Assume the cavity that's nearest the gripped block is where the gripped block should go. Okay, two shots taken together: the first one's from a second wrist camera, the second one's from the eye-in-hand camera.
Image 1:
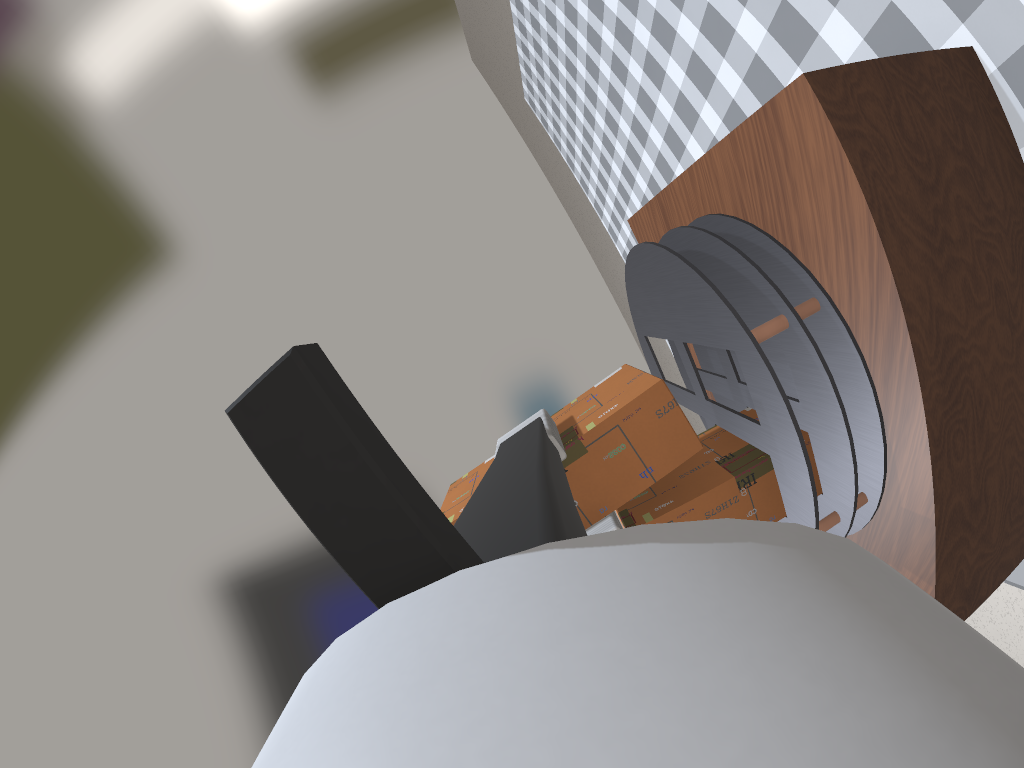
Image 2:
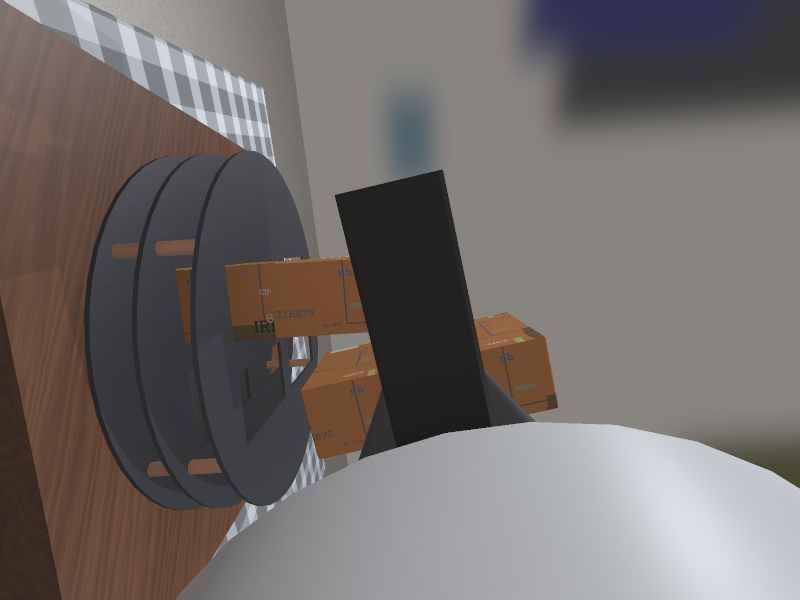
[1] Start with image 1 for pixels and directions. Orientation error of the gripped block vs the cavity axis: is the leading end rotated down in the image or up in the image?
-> up
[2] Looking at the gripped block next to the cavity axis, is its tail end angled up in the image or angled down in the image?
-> down
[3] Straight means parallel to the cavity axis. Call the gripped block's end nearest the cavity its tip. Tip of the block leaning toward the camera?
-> Yes
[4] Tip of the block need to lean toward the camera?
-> No
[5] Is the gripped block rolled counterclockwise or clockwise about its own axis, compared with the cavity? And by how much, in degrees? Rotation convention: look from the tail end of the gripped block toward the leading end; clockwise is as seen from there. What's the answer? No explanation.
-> 0°
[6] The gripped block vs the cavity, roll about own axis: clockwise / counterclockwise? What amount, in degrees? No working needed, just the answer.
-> 0°
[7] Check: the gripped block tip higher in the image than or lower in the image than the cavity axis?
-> higher
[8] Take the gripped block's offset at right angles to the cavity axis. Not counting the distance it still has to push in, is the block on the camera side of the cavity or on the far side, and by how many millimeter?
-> On the camera side, 7.2 mm.
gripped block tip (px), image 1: (661, 400)
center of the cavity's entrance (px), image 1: (718, 379)
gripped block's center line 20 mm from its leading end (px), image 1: (616, 432)
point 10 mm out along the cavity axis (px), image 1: (696, 390)
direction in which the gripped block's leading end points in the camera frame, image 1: [0.82, -0.57, -0.08]
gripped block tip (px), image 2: (322, 399)
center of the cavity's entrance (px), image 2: (265, 386)
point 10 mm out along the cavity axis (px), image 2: (288, 385)
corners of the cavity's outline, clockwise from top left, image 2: (238, 374), (279, 341), (285, 395), (247, 446)
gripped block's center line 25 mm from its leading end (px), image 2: (379, 386)
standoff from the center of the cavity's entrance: 25.6 mm
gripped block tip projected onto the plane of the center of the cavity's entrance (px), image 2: (262, 402)
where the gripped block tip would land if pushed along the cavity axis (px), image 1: (720, 369)
